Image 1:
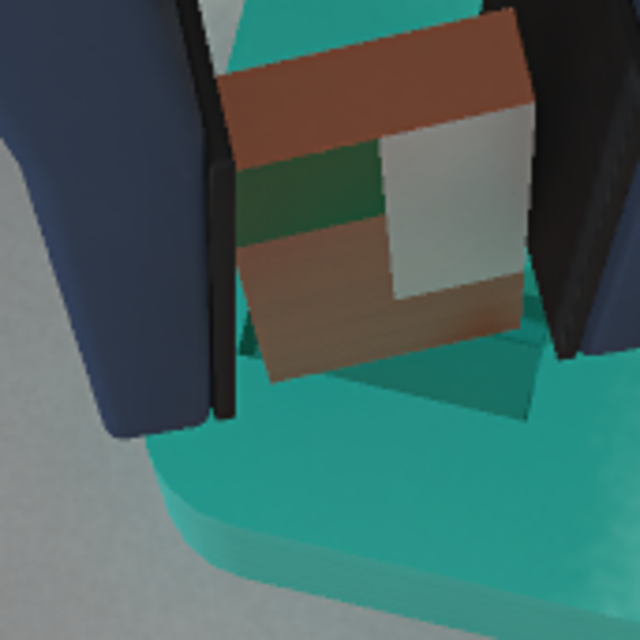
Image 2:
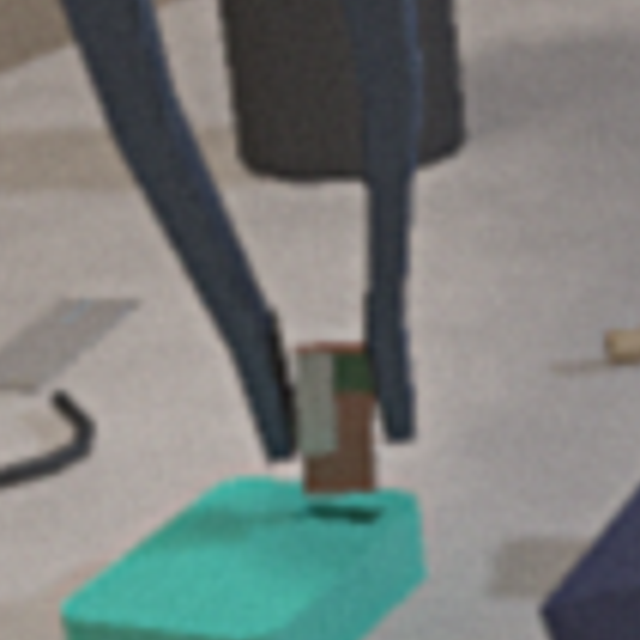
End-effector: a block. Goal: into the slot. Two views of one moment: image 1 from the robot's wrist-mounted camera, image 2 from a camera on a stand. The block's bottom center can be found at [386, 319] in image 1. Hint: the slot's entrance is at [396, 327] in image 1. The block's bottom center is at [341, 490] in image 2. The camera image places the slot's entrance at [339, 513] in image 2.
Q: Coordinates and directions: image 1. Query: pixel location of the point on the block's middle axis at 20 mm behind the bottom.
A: [371, 184]

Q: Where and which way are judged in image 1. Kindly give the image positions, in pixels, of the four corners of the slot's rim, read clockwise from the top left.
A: [267, 234], [555, 300], [526, 421], [236, 354]

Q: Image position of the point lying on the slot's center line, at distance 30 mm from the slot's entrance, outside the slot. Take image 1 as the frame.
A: [412, 132]

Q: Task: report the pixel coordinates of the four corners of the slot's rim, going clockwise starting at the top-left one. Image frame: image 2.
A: [291, 516], [308, 501], [387, 509], [370, 524]

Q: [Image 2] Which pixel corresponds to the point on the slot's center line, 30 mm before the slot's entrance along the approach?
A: [322, 370]

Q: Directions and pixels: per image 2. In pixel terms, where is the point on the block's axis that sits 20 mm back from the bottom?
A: [335, 397]

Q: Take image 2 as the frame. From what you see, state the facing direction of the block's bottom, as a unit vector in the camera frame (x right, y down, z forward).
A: [0.02, 0.88, 0.47]

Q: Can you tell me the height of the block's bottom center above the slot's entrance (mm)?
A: 4

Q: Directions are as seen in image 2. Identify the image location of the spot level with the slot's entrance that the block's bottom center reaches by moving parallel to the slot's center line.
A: [343, 511]

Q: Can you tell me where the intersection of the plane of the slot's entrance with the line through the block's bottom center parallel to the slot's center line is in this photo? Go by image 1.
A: [385, 342]

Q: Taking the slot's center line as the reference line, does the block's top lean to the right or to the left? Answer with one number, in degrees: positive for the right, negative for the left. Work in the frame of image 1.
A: -3

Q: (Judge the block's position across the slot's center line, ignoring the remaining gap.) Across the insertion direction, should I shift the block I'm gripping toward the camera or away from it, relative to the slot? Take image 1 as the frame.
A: I should shift it away from the camera.

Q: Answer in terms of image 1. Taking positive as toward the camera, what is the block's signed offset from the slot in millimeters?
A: +1 mm

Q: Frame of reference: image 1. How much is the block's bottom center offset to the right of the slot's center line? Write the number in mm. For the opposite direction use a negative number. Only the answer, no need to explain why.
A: -1

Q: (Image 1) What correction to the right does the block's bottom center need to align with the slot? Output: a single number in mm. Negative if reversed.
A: 1

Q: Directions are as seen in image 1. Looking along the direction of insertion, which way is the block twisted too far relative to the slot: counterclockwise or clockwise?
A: counterclockwise

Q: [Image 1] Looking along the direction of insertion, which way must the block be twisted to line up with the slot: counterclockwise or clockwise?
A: clockwise

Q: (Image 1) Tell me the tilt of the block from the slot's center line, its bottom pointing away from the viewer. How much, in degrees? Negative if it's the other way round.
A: -1

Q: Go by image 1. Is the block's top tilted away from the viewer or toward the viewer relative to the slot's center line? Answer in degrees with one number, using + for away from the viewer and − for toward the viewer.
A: 1
